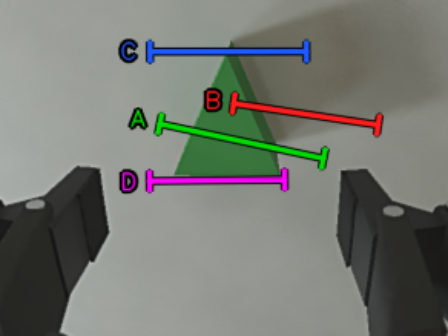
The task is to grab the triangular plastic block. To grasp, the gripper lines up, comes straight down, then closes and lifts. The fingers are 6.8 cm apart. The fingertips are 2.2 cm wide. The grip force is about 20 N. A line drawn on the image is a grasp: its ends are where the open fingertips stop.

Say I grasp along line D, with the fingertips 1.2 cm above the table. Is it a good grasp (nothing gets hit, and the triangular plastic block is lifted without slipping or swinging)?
No
